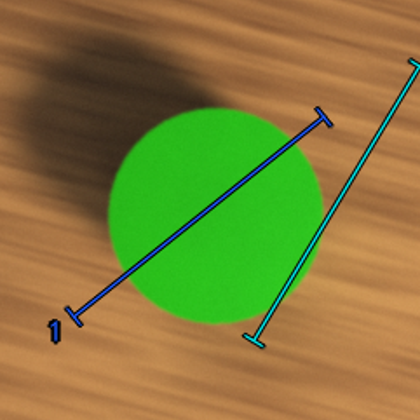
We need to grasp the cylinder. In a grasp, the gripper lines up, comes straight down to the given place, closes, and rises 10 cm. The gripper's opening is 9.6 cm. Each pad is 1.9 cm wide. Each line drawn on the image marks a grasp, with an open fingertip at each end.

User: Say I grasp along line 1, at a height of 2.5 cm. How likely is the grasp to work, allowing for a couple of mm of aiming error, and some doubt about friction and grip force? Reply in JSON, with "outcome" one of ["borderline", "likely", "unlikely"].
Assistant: {"outcome": "likely"}
